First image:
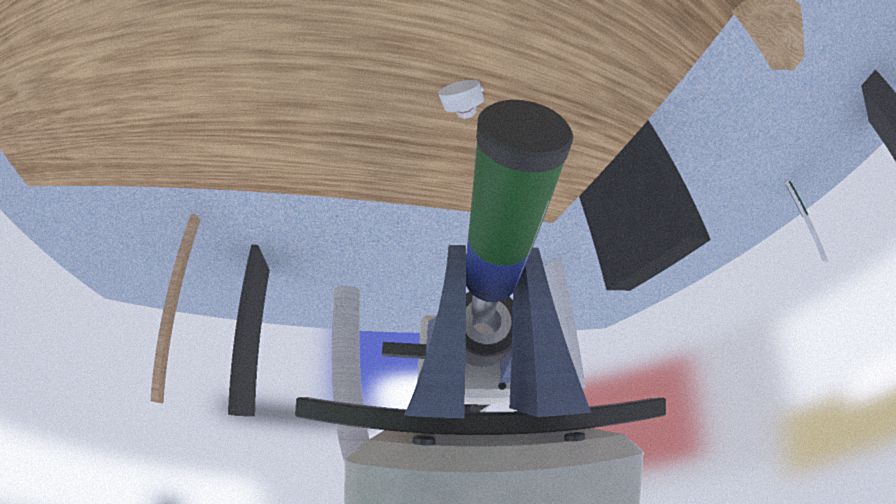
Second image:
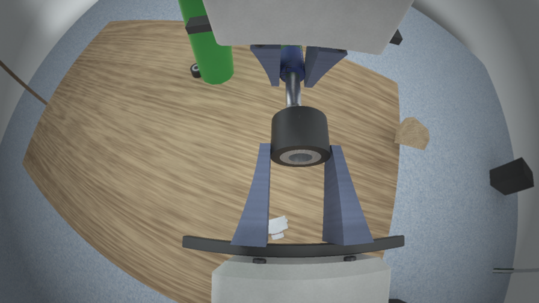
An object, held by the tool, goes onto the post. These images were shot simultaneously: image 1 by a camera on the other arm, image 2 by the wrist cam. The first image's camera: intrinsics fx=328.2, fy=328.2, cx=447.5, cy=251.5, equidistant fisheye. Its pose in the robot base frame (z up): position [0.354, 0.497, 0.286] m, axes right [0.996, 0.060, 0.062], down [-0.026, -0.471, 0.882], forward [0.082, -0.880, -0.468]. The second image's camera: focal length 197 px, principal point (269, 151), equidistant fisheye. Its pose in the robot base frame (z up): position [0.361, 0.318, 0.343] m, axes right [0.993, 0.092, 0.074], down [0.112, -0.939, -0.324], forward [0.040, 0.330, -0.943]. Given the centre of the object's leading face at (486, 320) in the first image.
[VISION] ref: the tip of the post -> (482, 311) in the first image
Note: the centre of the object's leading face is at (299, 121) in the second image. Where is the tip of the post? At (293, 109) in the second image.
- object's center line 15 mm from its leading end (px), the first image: (483, 331)
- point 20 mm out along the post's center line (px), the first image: (477, 328)
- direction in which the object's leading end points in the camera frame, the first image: [0.00, -0.52, -0.85]
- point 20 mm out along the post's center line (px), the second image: (294, 140)
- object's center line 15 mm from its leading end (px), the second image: (300, 146)
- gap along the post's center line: 8.3 mm
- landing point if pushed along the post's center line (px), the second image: (298, 108)
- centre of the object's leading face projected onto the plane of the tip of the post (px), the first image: (489, 312)

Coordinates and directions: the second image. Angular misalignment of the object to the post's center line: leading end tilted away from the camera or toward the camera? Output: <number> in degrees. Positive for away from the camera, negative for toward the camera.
-1

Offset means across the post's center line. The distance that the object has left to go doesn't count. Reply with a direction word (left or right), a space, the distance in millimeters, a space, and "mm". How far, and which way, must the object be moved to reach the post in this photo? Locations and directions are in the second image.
left 2.8 mm

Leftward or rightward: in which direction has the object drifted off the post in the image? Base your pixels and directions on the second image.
Rightward

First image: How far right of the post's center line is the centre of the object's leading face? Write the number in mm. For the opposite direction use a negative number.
2.8
